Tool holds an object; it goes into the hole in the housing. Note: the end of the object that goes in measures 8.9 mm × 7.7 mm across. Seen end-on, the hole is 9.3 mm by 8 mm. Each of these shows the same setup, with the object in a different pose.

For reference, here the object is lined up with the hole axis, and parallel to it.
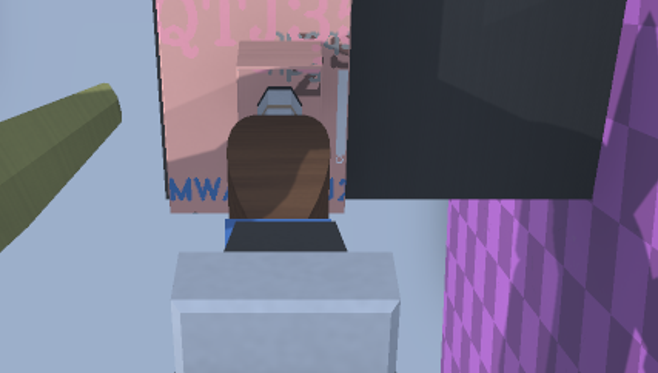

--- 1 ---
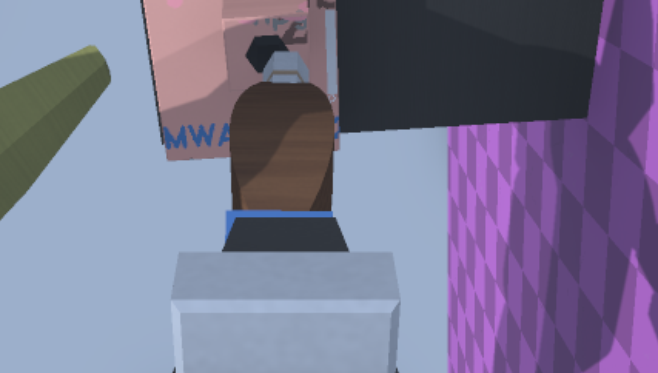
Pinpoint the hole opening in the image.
[267, 54]
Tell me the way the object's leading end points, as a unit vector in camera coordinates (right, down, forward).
[0.02, -0.63, 0.77]
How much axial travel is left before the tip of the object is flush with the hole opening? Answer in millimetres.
6.7 mm

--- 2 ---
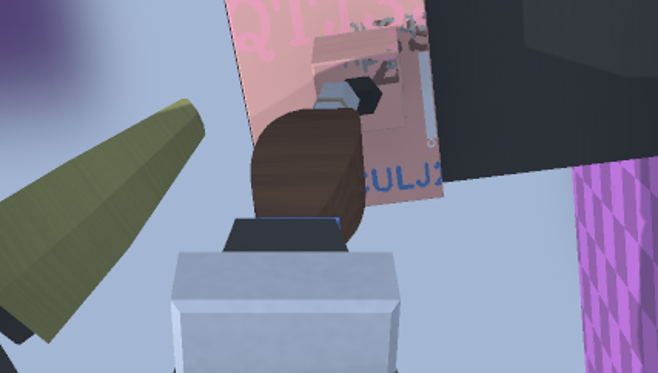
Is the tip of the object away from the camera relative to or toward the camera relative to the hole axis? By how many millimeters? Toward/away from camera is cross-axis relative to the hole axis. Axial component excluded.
away, 0.5 mm
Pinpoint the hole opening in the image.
[359, 96]
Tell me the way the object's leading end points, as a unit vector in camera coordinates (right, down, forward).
[0.18, -0.56, 0.81]
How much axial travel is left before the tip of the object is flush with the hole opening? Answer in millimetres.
0.6 mm

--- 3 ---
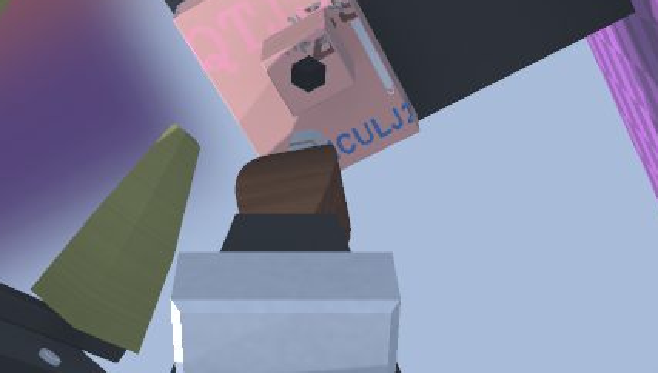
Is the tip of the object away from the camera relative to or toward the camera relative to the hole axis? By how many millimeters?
away, 0.1 mm
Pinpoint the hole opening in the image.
[308, 74]
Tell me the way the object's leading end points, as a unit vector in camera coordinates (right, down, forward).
[0.09, -0.43, 0.90]
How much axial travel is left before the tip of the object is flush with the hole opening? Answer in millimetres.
40.8 mm

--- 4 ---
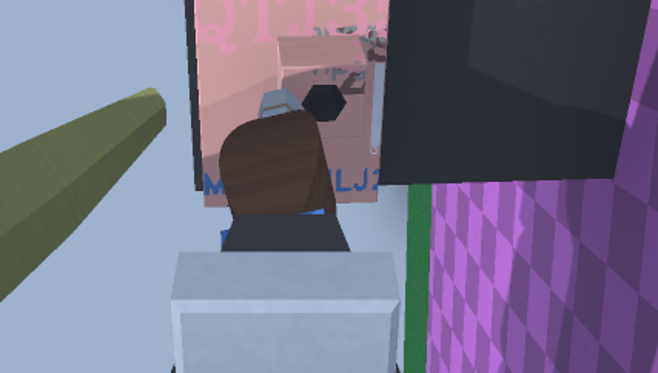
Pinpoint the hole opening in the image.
[324, 103]
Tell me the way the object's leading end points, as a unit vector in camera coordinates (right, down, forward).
[0.00, -0.54, 0.84]
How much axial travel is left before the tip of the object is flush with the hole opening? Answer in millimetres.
1.1 mm

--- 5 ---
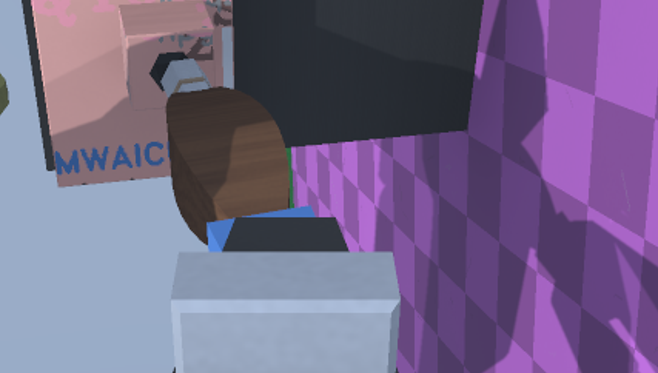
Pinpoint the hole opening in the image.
[172, 71]
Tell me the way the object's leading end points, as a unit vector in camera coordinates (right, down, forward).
[-0.29, -0.60, 0.74]
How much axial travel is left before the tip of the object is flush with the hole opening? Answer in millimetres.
3.3 mm

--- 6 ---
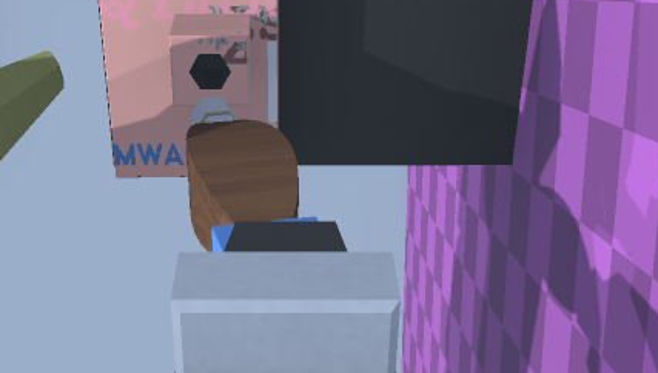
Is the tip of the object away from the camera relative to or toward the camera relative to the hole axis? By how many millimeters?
away, 0.1 mm
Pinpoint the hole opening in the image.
[210, 71]
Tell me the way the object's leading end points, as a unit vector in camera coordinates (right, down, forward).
[-0.21, -0.52, 0.83]
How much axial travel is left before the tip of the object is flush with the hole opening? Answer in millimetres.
23.6 mm

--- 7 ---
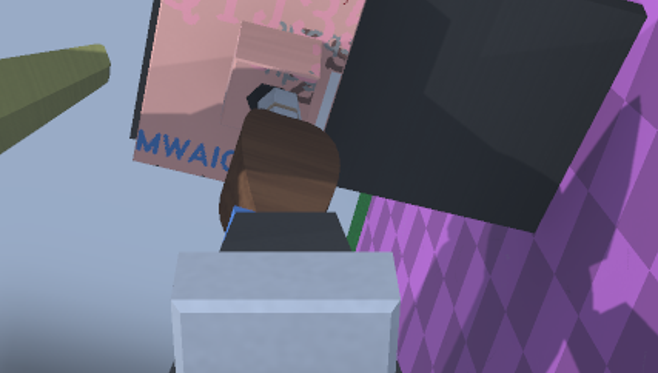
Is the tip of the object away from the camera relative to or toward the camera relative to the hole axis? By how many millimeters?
away, 0.2 mm
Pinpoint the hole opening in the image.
[268, 102]
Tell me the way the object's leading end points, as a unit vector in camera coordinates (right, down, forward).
[0.00, -0.54, 0.84]
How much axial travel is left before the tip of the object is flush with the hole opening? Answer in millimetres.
0.8 mm
